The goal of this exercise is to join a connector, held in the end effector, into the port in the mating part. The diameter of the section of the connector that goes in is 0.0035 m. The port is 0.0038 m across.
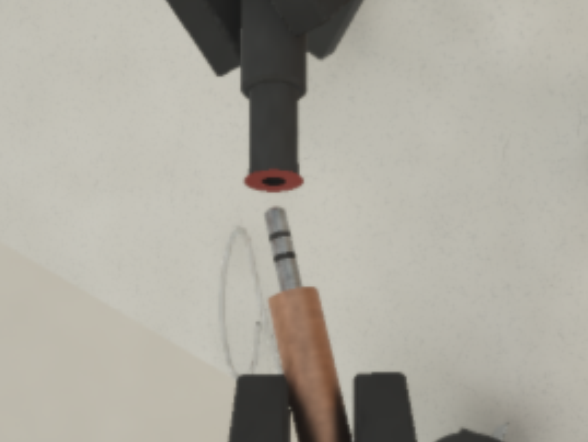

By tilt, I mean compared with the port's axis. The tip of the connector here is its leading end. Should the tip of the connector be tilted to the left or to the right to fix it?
The tip should be tilted to the right.
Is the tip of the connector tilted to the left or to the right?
The tip is tilted to the left.
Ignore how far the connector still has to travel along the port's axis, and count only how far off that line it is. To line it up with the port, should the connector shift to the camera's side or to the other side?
the camera's side
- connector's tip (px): (273, 209)
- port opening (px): (273, 181)
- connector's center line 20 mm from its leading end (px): (301, 333)
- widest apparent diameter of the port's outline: 25 px
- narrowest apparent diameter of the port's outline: 9 px
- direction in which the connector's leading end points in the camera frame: [-0.21, -0.92, 0.33]
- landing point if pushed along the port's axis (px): (273, 191)
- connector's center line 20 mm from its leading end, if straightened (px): (273, 336)
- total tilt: 11.8°
